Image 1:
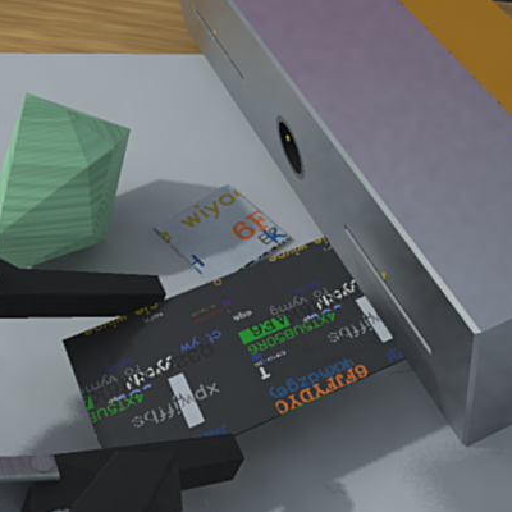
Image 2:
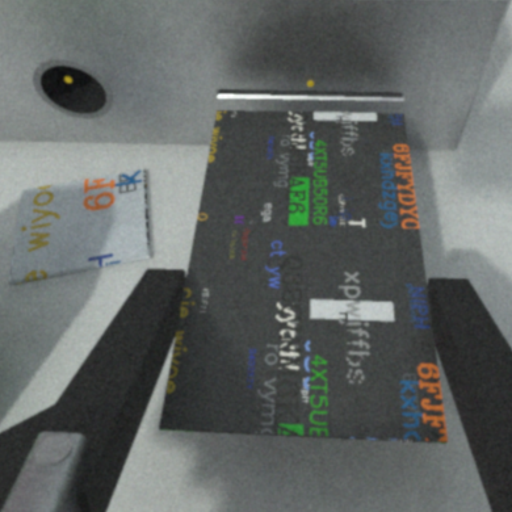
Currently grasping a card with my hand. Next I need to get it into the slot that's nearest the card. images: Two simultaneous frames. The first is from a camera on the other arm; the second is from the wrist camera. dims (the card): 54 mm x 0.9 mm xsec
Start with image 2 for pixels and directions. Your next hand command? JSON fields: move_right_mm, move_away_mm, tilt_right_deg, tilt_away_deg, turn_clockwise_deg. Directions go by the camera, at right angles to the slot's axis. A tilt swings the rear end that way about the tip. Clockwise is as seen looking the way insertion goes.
{"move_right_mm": 0.0, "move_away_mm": 0.0, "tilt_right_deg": 0, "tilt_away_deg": 0, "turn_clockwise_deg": 0}
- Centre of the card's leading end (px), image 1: (363, 294)
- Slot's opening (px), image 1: (385, 285)
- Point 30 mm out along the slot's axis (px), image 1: (296, 322)
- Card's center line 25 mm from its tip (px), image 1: (288, 325)
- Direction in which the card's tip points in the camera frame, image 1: [0.88, -0.38, 0.27]
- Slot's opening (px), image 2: (310, 95)
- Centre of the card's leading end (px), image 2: (309, 112)
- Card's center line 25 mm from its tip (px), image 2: (308, 180)
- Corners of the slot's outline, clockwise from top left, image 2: (218, 90), (403, 93), (402, 99), (219, 96)
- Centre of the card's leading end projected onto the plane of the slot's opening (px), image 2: (310, 95)
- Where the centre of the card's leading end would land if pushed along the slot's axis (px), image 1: (385, 285)
